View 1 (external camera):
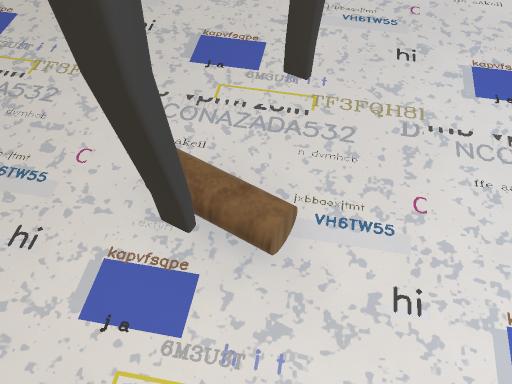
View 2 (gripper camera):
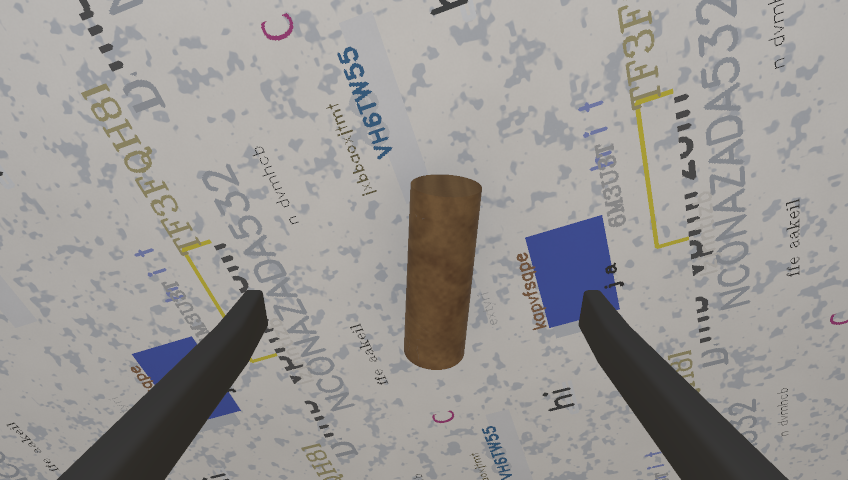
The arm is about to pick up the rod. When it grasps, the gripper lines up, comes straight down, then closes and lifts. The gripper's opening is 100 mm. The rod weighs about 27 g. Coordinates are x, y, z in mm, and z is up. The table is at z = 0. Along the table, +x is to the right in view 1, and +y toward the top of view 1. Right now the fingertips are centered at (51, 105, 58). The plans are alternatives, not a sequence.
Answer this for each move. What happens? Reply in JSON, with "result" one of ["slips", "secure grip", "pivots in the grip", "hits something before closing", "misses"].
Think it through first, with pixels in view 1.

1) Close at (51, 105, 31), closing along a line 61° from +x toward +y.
Open fingertips: (189, 252) and (291, 115)
Their height above the table: 31 mm
Way in: clear.
Between the pads: nothing. They close 4 mm short of it.
Answer: {"result": "misses"}

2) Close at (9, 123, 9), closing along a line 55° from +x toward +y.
Open fingertips: (103, 240) and (225, 125)
Their height above the table: 9 mm
Way in: clear.
The fingers overlap it by 18 mm from their tips.
Width at the pads: 27 mm
Once gripped, the pads press on it head-on.
Weight: about 27 g
Center of mass: (219, 197), 35 mm horizontally from the middle of where it's gripped
The pads can hold that.
Answer: {"result": "secure grip"}

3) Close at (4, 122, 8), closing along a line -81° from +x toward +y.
Open fingertips: (157, 116) and (166, 256)
Their height above the table: 8 mm
Way in: clear.
The fingers overlap it by 19 mm from their tips.
They meet a corner or a slope.
That's too steep for friction to hold.
Answer: {"result": "slips"}

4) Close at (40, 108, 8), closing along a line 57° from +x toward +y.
Open fingertips: (165, 269) and (273, 143)
Their height above the table: 8 mm
Way in: clear.
The fingers overlap it by 19 mm from their tips.
Width at the pads: 26 mm
Once gripped, the pads press on it head-on.
Weight: about 27 g
Center of mass: (219, 197), 1 mm horizontally from the middle of where it's gripped
The pads can hold that.
Answer: {"result": "secure grip"}

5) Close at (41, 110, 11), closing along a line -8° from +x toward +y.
Open fingertips: (135, 181) and (321, 204)
Their height above the table: 11 mm
Way in: clear.
The fingers overlap it by 16 mm from their tips.
Width at the pads: 40 mm
Once gripped, the pads press on it about 15° from head-on.
Weight: about 27 g
Center of mass: (219, 197), 8 mm horizontally from the middle of where it's gripped
The pads can hold that.
Answer: {"result": "secure grip"}

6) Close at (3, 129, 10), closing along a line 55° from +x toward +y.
Open fingertips: (93, 228) and (215, 116)
Their height above the table: 10 mm
Way in: clear.
The fingers overlap it by 17 mm from their tips.
Width at the pads: 26 mm
Once gripped, the pads press on it head-on.
Weight: about 27 g
Center of mass: (219, 197), 38 mm horizontally from the middle of where it's gripped
The pads can hold that.
Answer: {"result": "secure grip"}

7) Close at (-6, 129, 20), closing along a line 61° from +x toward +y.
Open fingertips: (79, 221) and (193, 101)
Their height above the table: 20 mm
Way in: clear.
Between the pads: nothing. They close 3 mm to the side of it.
Answer: {"result": "misses"}

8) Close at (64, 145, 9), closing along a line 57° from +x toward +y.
Open fingertips: (219, 206) and (311, 99)
Their height above the table: 9 mm
Way in: a finger hits the rod at (208, 180).
Answer: {"result": "hits something before closing"}
